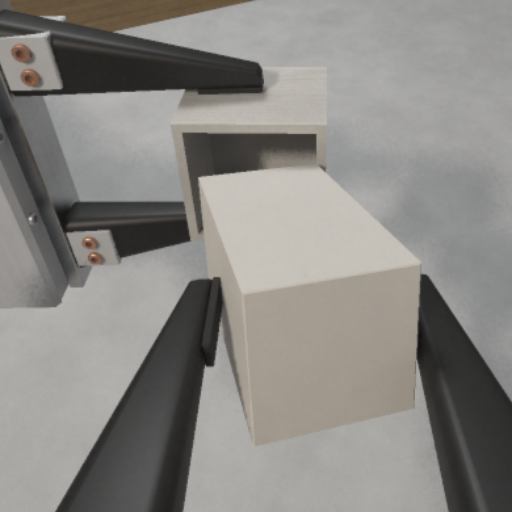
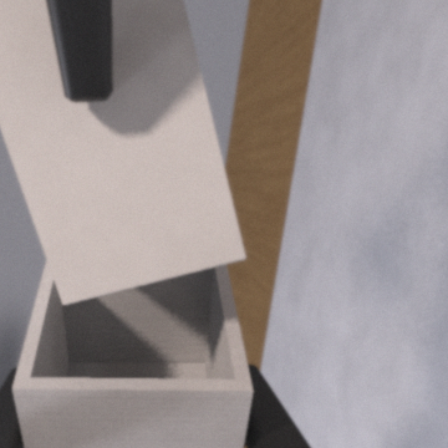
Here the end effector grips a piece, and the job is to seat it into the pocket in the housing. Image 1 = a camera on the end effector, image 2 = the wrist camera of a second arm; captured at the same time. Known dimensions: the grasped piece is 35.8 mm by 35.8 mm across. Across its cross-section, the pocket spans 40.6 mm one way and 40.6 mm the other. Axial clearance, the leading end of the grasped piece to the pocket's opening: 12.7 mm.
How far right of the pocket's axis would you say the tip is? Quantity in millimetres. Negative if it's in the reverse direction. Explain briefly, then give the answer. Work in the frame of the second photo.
Tip at (156, 257), pocket at (133, 313)
Gap along the axis ≈ 12.7 mm
Pushed straight in, it lands at (155, 303)
Its miss has a component of 21.6 px right
Scale that way ≈ 4.34 px/mm
Offset = 21.6 / 4.34 = 5.0 mm
Answer: 5.0

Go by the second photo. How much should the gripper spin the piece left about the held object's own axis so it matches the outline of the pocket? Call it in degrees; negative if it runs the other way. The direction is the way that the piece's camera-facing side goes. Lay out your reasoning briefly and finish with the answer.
Across its tip, its midline runs from (79, 278) to (237, 236)
Matched to the pocket, that would run from (79, 278) to (236, 236)
So it's rolled about 1° left
Answer: -1

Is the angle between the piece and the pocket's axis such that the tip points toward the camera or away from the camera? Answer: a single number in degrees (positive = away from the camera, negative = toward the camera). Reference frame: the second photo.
-19

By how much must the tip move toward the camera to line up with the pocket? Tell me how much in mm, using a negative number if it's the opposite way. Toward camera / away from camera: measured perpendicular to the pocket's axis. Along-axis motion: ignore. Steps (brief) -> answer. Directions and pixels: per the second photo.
The second photo: tip at (156, 257), pocket at (133, 313)
The first photo: tip at (261, 224), pocket at (253, 187)
Let g be the gap along the axis, d the offset away from the second photo's camera, and s the offset to the right in the second photo
s ≈ 5.0 mm
In the second photo it looks 12.0 mm out along the axis: 0.77 g + 0.64 d - 0.02 s = 12.0
In the first photo it looks 4.6 mm across the axis (right is positive): 0.98 d + 0.2 s = 4.6
Solving: g = 12.7 mm, d = 3.7 mm
Answer: 3.7

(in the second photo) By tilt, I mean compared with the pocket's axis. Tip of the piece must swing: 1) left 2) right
1

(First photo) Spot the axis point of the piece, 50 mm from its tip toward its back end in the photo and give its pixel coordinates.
(307, 306)

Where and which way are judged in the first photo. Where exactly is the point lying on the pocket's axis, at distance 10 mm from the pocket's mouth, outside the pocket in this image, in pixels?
(249, 206)

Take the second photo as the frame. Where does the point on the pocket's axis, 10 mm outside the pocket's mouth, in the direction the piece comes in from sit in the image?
(133, 277)

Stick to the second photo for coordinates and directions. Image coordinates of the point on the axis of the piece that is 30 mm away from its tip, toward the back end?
(116, 120)

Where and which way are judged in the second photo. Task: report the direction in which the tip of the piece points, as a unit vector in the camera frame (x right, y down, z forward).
[0.29, 0.92, 0.28]

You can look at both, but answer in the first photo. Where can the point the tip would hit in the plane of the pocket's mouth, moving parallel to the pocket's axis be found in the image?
(265, 199)

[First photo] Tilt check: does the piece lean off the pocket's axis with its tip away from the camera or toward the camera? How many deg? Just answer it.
Away, 20°

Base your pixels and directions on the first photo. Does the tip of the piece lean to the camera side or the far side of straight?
It leans to the far side, by 20°.
